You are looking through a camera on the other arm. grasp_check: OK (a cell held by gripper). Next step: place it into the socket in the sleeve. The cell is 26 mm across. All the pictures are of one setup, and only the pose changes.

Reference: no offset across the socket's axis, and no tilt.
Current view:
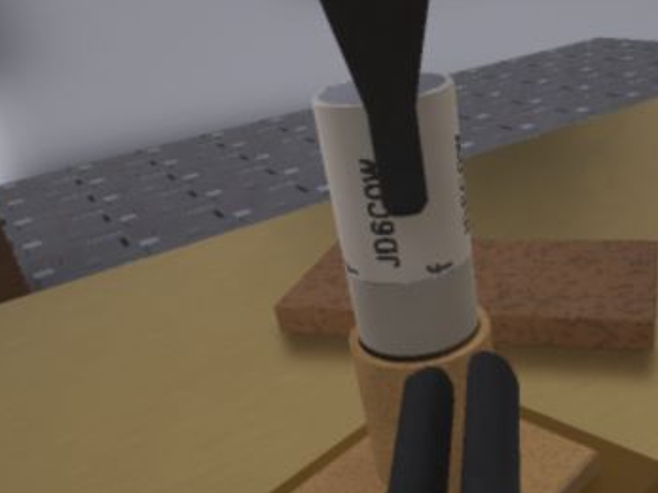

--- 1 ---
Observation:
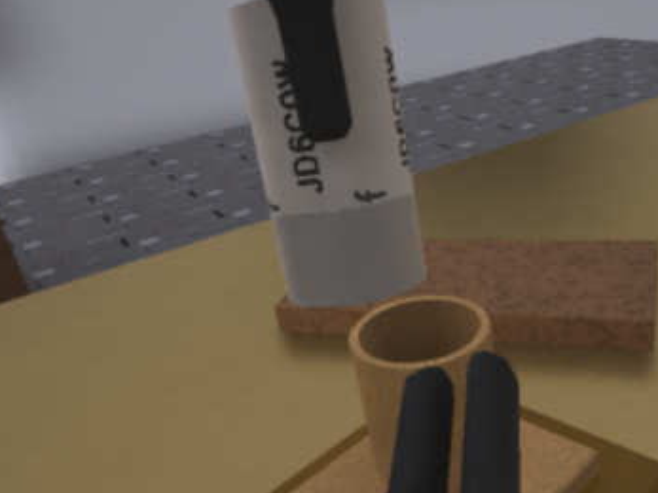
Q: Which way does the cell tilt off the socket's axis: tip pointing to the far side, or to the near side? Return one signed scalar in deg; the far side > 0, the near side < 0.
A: -11

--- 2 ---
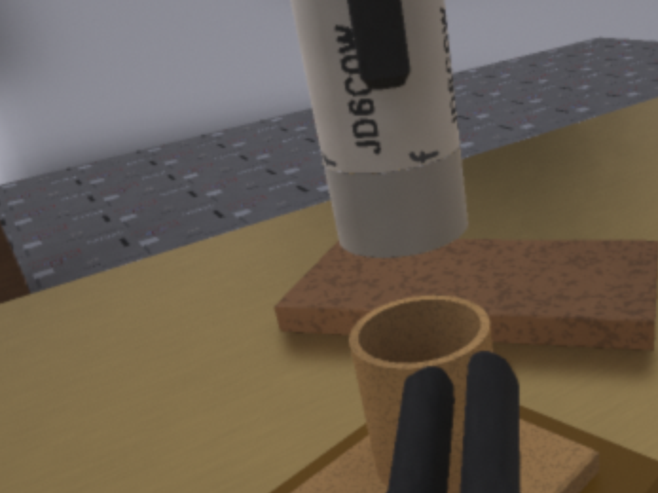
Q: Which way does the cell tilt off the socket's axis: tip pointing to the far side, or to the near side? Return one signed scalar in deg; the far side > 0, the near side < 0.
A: 0

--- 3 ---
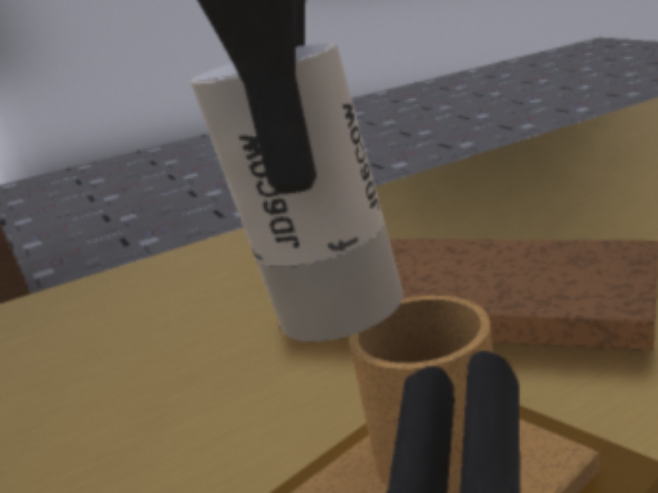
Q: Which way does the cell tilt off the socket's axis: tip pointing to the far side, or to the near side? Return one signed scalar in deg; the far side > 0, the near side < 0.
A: -2

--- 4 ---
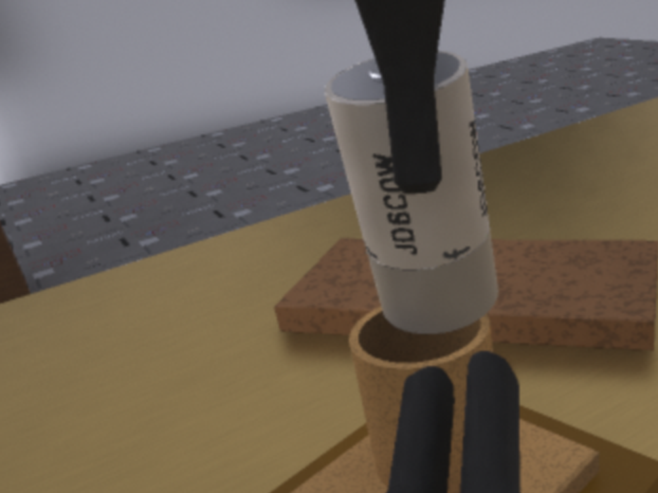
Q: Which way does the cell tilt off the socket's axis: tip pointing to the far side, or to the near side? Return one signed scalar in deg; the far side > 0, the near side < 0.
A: 8

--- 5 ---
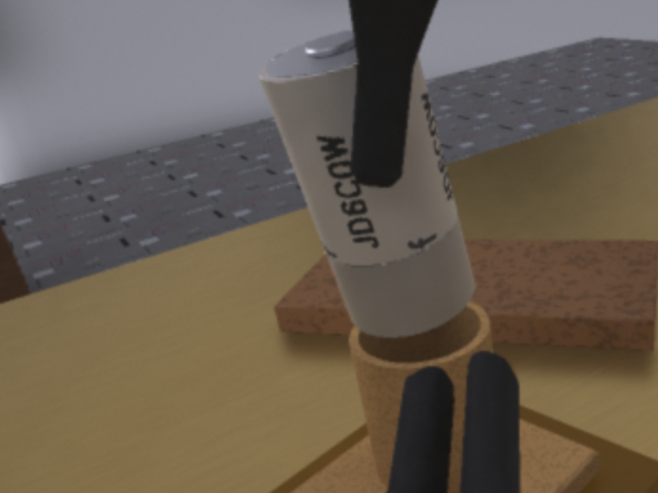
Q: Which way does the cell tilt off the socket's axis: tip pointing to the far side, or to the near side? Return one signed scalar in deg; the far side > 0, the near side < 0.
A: 5
